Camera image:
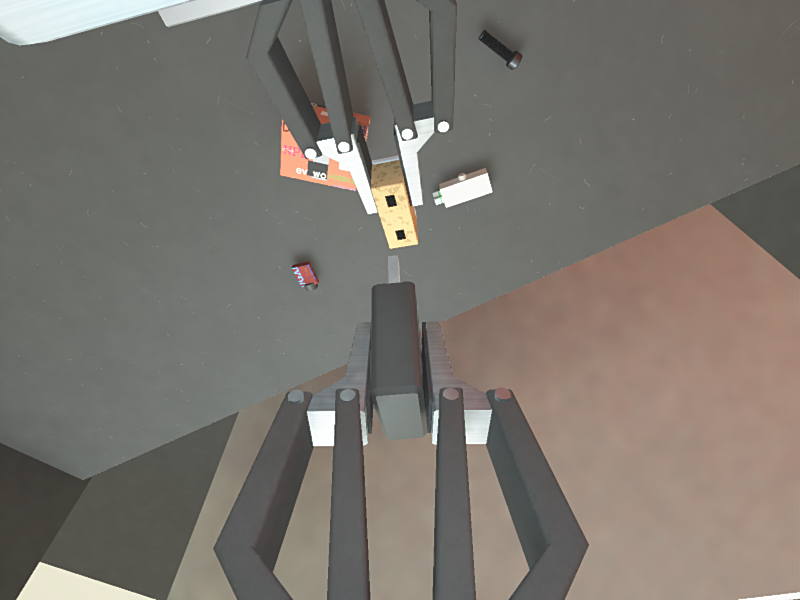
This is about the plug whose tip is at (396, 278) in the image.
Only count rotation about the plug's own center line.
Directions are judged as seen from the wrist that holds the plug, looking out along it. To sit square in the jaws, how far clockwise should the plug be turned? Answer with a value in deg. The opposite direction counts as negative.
5
